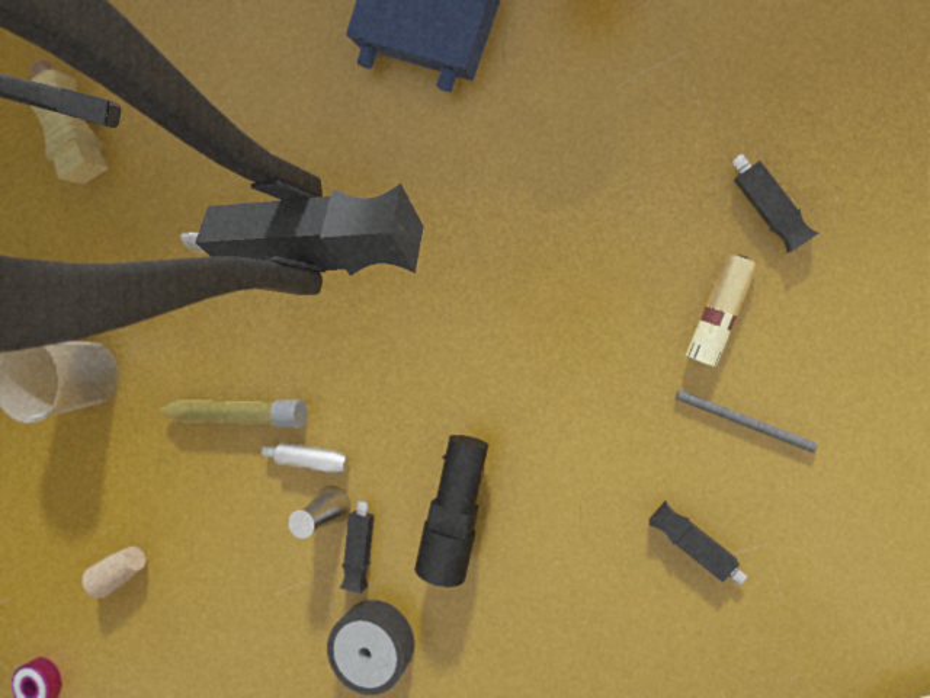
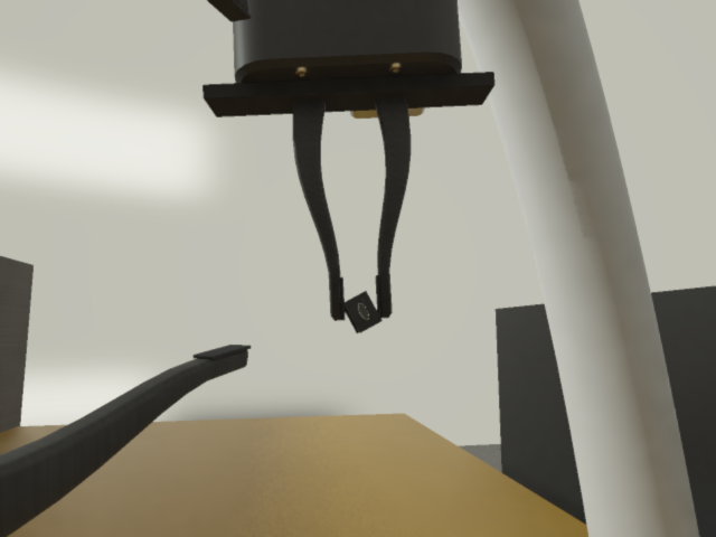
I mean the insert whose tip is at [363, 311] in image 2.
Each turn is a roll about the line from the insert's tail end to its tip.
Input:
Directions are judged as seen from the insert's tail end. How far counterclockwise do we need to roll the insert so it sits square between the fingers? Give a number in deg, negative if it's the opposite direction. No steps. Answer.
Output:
25
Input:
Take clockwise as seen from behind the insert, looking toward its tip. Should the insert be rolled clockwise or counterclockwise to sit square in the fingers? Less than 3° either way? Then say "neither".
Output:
Counterclockwise
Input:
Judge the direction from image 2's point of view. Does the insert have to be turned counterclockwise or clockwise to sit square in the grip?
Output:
Clockwise
